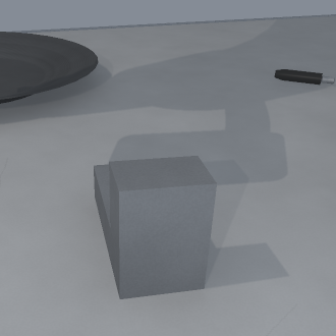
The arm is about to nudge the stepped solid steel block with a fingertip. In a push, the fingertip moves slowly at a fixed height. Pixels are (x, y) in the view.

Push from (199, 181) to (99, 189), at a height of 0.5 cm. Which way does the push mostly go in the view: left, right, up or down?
left

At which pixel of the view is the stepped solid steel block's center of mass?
(147, 216)

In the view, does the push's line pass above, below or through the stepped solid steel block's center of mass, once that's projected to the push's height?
Above it

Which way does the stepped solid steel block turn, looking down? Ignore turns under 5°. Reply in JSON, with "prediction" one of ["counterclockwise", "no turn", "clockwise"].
{"prediction": "counterclockwise"}
